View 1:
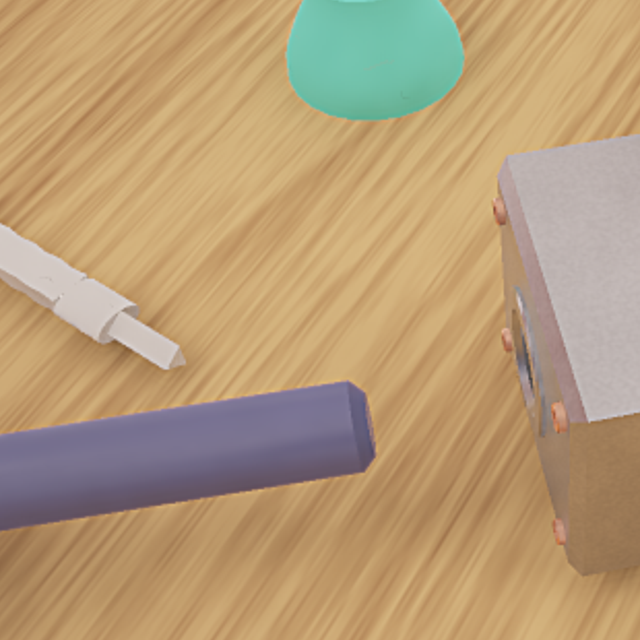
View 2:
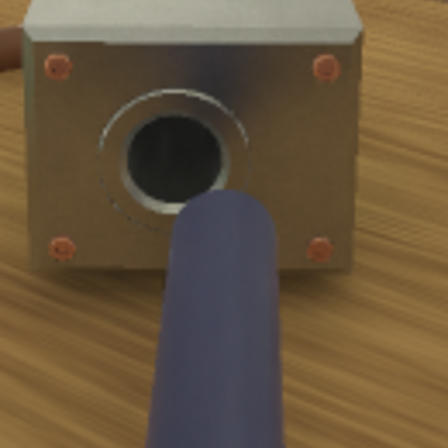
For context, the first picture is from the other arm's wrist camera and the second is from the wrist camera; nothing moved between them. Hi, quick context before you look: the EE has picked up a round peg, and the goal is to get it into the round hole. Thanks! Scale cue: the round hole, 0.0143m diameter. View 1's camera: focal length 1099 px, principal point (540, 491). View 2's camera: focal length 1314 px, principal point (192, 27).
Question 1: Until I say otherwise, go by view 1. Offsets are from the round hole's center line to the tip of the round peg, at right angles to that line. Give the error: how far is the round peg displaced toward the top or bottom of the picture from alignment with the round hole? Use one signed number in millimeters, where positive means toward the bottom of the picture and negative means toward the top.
+4.9 mm
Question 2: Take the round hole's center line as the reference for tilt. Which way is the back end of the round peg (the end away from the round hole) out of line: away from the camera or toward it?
Away from the camera
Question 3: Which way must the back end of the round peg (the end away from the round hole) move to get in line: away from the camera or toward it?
Toward it
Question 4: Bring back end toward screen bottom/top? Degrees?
Toward screen bottom, 2°
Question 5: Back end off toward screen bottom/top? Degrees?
Toward screen top, 2°
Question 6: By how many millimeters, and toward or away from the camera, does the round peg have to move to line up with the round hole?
4.9 mm away from the camera.
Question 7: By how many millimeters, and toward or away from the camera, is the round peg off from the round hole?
4.9 mm toward the camera.
